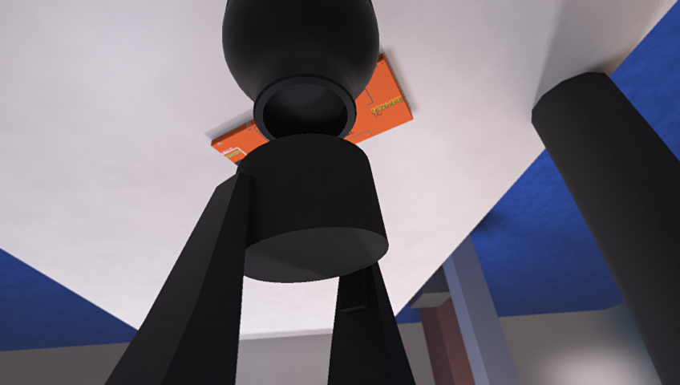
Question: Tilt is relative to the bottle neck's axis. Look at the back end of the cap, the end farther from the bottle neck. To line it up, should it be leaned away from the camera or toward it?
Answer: Toward it
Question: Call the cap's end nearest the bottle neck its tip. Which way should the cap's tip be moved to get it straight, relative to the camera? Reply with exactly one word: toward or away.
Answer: away
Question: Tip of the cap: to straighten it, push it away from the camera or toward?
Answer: Away
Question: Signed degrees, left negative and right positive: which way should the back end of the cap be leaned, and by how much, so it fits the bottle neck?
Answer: -4°
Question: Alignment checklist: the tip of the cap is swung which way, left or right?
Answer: left
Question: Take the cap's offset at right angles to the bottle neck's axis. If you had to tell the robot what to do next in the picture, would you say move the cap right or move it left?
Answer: I'd say move it right.
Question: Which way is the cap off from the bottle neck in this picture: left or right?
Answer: left
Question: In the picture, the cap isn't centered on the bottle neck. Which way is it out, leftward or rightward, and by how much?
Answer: Leftward, 1 mm
